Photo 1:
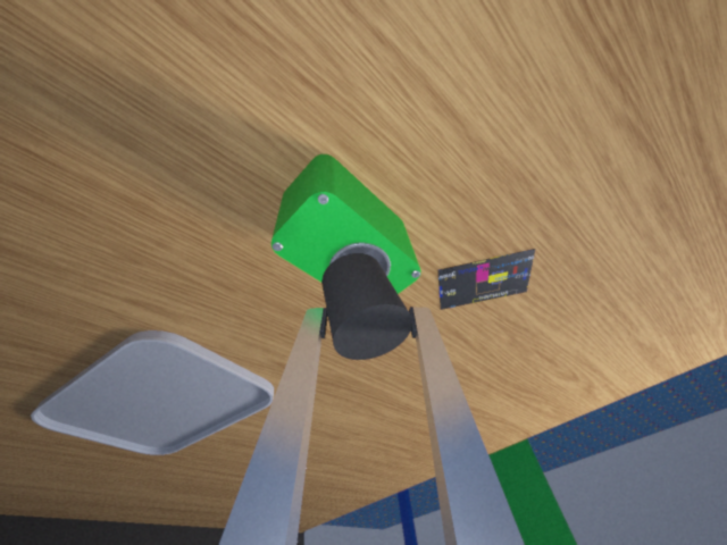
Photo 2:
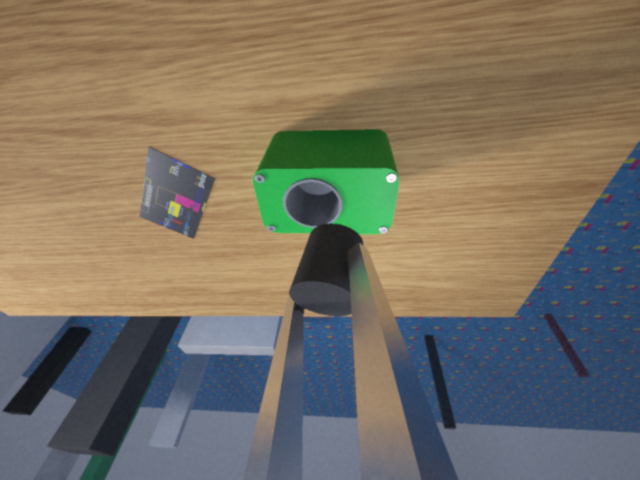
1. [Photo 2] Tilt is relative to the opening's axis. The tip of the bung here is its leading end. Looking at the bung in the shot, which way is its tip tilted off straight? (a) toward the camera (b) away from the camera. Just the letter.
a

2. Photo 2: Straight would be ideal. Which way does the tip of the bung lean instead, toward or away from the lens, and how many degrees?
Toward the lens, 8.1°

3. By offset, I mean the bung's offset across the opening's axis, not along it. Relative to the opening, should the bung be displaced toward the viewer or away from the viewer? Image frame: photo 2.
Toward the viewer

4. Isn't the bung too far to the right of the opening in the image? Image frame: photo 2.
Yes

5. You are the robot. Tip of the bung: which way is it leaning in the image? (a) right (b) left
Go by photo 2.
a
